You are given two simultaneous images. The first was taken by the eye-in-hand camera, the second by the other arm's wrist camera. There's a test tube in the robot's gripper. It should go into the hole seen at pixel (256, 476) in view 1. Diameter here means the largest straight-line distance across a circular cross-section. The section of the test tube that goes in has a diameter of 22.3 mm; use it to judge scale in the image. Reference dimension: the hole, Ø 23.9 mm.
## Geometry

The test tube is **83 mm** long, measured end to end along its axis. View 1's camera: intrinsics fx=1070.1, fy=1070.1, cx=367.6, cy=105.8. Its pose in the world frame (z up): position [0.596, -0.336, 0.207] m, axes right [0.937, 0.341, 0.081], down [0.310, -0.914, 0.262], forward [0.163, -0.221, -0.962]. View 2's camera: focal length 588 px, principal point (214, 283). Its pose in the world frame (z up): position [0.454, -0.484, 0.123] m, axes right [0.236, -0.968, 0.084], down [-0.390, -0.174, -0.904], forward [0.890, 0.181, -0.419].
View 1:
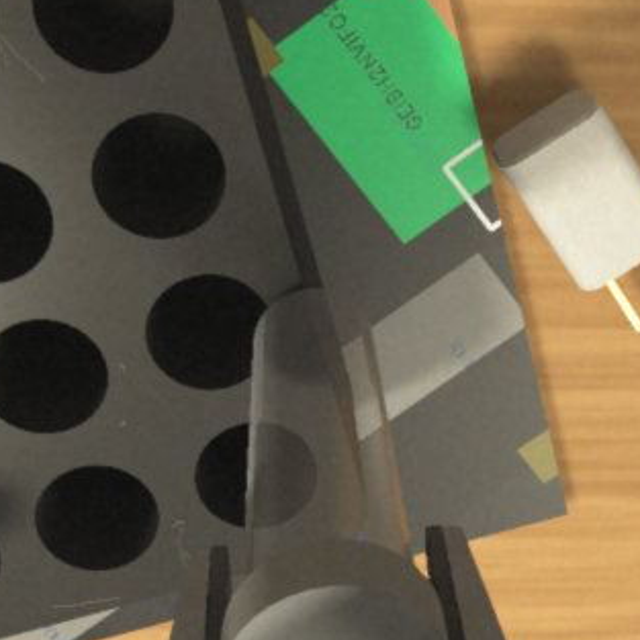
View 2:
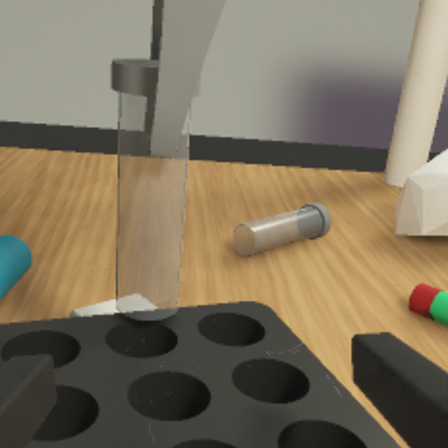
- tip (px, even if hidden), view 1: (313, 340)
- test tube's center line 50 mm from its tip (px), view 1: (324, 506)
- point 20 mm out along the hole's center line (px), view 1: (254, 543)
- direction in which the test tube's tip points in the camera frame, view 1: [-0.08, -0.26, 0.96]
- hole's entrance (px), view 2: (231, 328)
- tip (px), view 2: (146, 307)
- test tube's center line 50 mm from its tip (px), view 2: (152, 170)
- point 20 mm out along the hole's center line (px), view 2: (237, 276)
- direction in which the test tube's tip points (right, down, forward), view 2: [-0.08, 0.90, 0.42]
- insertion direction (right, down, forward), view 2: [-0.08, 0.90, 0.42]
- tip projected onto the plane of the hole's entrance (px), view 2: (146, 311)
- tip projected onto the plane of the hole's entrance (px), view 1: (313, 337)
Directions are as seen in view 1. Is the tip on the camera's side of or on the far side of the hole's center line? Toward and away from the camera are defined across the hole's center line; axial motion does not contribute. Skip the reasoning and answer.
camera's side
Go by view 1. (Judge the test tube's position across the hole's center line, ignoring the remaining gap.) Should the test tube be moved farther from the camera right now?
Yes
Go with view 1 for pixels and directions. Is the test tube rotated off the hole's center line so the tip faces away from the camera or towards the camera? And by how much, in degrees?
0°
